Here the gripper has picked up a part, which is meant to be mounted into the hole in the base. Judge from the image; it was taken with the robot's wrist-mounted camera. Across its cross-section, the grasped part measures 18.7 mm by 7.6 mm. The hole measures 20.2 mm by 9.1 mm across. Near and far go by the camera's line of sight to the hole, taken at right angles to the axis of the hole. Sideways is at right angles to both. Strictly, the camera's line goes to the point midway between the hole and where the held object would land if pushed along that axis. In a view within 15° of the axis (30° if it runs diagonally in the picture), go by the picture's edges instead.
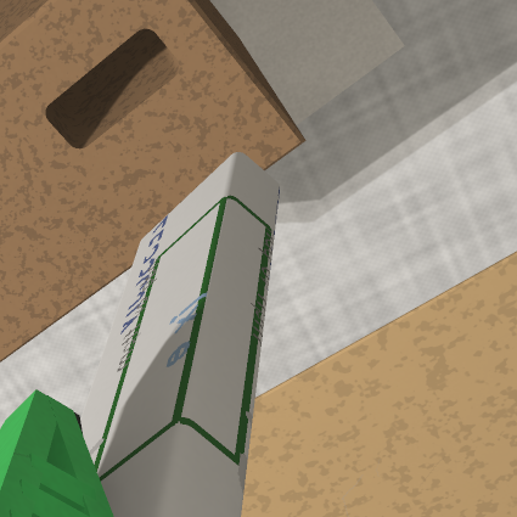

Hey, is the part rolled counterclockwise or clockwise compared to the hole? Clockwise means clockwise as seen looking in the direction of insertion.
Counterclockwise
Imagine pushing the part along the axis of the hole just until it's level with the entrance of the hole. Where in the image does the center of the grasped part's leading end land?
(172, 126)
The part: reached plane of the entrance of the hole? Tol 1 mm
No
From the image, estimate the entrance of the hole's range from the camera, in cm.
16.7 cm
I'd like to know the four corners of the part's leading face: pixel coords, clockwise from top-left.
(136, 244), (238, 148), (284, 187), (179, 280)
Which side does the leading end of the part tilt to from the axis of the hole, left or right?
Right
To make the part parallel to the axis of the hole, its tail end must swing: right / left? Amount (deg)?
Right, 14 deg
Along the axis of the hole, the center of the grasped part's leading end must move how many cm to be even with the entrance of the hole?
3.17 cm
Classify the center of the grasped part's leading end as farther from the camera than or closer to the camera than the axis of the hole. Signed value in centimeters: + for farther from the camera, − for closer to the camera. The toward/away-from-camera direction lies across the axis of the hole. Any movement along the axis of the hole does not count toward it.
+0.87
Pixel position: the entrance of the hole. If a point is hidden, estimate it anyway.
(111, 90)
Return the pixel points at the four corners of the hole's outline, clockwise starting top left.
(40, 111), (147, 23), (185, 68), (78, 153)
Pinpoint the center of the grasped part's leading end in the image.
(207, 217)
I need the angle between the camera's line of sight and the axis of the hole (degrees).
20 deg
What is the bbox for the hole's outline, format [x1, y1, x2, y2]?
[40, 23, 185, 153]
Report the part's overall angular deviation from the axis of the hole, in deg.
15 deg
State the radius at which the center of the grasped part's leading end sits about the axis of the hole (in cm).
1.12 cm
